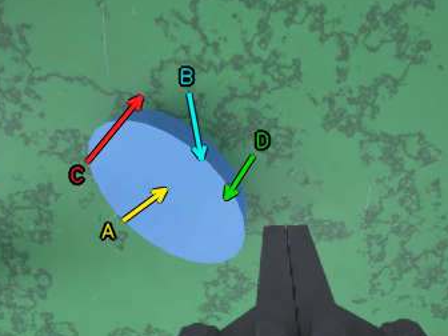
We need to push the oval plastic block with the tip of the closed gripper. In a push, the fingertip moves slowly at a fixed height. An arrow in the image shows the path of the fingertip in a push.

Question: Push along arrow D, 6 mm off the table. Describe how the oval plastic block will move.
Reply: It slides, and turns clockwise by about 25° (seen from above).
